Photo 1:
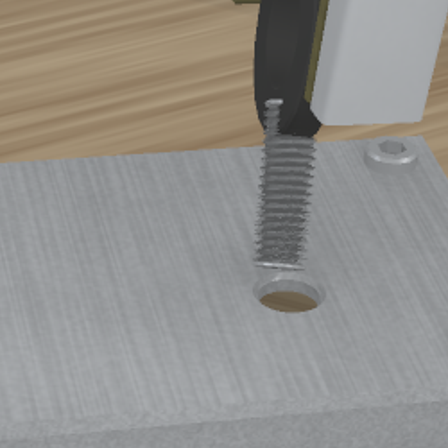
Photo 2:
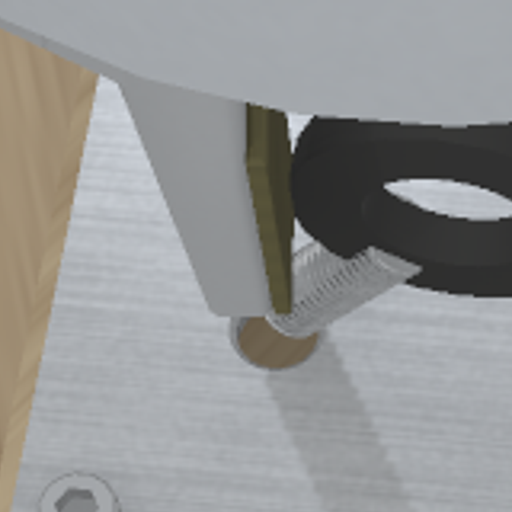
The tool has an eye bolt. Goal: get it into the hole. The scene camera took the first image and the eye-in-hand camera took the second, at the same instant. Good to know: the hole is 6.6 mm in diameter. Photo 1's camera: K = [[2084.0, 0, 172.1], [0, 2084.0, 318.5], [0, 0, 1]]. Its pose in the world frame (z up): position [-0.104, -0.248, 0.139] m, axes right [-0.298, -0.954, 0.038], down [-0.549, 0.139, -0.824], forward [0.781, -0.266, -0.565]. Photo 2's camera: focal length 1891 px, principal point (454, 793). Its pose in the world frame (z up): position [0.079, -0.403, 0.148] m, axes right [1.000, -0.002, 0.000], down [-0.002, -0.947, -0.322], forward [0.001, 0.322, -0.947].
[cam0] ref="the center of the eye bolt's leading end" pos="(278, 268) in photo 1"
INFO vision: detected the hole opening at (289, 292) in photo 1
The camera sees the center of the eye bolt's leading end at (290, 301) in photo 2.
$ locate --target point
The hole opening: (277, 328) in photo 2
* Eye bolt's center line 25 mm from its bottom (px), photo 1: (299, 30)
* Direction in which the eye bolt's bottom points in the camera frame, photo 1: [-0.09, 1.00, 0.00]
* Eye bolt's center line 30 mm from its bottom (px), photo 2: (496, 173)
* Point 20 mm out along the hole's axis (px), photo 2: (251, 169)
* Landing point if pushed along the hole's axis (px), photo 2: (293, 318)
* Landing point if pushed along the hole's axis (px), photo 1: (277, 286)

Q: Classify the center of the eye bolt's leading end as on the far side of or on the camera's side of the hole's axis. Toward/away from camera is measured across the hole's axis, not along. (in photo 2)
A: Far side

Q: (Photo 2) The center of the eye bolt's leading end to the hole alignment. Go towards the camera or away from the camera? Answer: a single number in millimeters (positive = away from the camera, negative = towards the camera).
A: -1

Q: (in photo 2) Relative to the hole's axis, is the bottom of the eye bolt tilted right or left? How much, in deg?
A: Left, 29 degrees

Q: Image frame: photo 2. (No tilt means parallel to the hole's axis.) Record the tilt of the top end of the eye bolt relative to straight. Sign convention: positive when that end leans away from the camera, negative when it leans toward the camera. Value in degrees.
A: -20°

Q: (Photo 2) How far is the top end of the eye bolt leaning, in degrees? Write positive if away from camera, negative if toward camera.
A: -20°
